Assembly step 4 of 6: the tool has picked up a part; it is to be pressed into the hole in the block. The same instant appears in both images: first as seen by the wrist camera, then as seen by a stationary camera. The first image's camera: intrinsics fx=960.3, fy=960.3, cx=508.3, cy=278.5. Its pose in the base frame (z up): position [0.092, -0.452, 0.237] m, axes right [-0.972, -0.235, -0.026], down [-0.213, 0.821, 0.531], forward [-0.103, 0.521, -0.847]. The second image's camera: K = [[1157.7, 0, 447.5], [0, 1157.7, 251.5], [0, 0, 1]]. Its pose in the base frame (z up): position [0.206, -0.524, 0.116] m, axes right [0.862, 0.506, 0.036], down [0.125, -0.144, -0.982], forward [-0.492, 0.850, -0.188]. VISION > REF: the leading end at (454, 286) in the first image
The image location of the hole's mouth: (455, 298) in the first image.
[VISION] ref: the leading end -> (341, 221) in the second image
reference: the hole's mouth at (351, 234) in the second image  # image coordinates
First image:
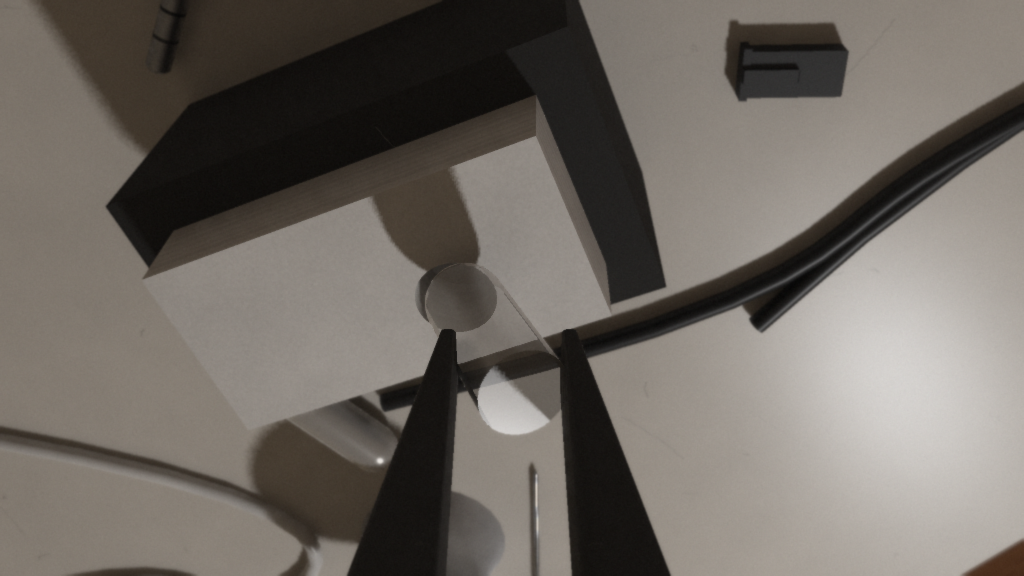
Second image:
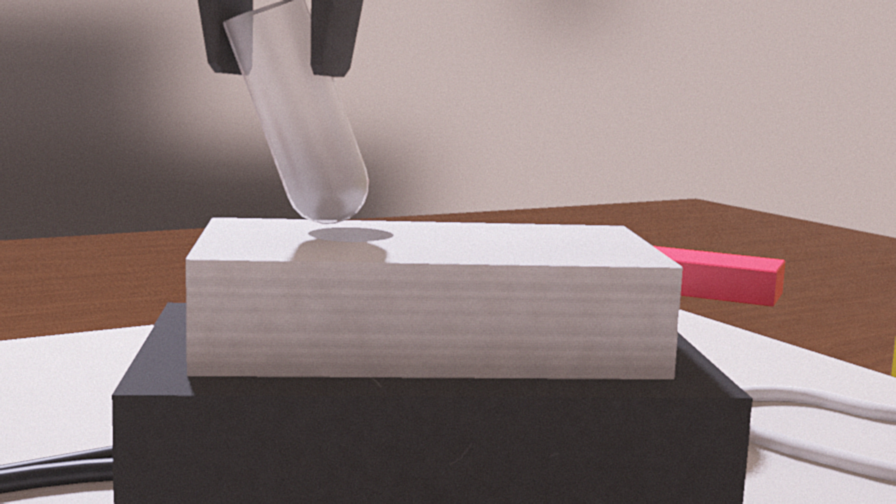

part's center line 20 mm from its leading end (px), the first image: (485, 333)
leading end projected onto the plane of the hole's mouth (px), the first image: (456, 278)
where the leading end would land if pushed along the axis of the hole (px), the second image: (340, 237)
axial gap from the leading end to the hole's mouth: 3.2 mm
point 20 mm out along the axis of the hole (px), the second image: (353, 128)

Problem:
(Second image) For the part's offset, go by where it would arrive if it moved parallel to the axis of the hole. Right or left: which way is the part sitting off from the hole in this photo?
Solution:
left
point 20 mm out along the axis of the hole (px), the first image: (447, 358)
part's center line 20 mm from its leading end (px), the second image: (303, 118)

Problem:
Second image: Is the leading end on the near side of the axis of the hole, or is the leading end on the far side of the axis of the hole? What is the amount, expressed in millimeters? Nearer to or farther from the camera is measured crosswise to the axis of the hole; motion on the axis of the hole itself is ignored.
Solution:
4.3 mm to the near side

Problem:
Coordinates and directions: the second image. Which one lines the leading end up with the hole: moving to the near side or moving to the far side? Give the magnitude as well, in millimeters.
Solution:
4.3 mm to the far side
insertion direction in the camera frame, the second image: [-0.04, 0.98, 0.19]

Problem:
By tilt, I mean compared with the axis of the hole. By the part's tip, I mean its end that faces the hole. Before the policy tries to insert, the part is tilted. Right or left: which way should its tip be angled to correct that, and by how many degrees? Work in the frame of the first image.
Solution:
Right, 19 degrees

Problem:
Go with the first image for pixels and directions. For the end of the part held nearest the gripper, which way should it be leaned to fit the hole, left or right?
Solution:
left
